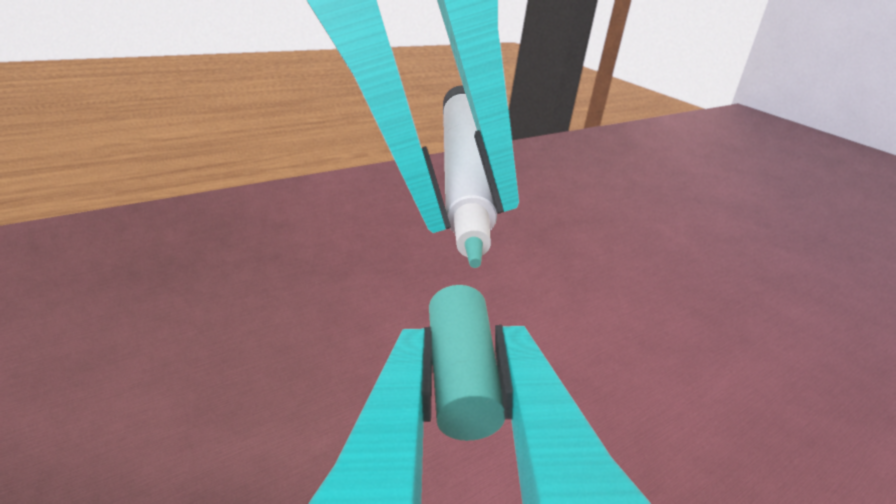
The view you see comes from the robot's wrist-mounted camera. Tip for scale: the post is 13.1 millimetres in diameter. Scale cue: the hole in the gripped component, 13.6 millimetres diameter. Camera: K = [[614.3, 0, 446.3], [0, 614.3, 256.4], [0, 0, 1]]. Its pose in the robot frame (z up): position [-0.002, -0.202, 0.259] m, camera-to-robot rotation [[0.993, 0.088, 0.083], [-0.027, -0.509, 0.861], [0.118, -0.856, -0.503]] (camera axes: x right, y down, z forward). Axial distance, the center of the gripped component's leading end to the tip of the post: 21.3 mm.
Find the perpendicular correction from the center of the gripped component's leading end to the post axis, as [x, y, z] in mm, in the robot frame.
[6.5, -0.1, 1.2]

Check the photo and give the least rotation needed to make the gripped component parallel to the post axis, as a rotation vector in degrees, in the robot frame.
[1, 0, -3]

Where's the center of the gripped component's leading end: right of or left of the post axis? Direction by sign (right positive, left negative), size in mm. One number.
-6.6

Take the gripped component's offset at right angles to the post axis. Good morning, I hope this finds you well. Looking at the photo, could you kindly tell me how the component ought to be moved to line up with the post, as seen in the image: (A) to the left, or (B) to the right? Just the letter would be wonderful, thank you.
B

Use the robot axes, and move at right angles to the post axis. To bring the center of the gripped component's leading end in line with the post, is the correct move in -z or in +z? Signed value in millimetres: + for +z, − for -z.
1.2

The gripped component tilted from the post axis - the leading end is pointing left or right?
Left
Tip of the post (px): (475, 263)
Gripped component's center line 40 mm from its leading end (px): (470, 409)
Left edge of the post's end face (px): (469, 263)
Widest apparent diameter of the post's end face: 12 px
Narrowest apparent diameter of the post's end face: 9 px
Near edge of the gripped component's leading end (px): (455, 284)
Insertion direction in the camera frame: [-0.01, -0.60, 0.80]
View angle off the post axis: 37.6 deg
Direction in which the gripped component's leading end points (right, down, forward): [-0.07, -0.59, 0.80]
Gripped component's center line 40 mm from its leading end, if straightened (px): (461, 410)
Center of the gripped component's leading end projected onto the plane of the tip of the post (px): (455, 264)
